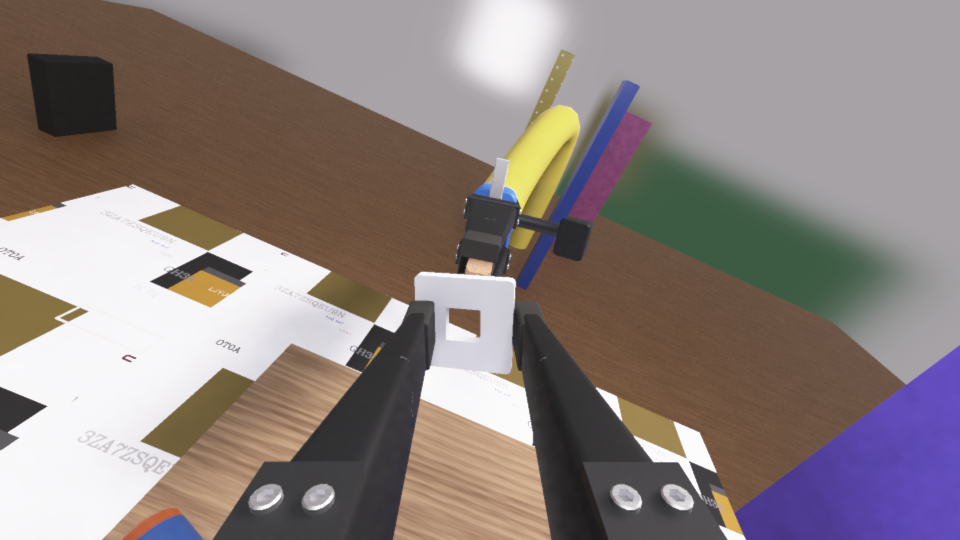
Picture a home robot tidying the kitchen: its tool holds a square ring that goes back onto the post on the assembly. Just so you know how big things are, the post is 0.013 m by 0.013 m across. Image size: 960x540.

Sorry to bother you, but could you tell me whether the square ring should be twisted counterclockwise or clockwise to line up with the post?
Clockwise
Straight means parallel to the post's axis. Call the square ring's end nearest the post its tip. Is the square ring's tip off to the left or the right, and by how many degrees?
The right, 6°
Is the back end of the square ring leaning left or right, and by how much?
Left, 6°
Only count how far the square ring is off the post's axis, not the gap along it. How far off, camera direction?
8.5 mm too far from the camera.
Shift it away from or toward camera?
Toward
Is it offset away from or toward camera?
Away
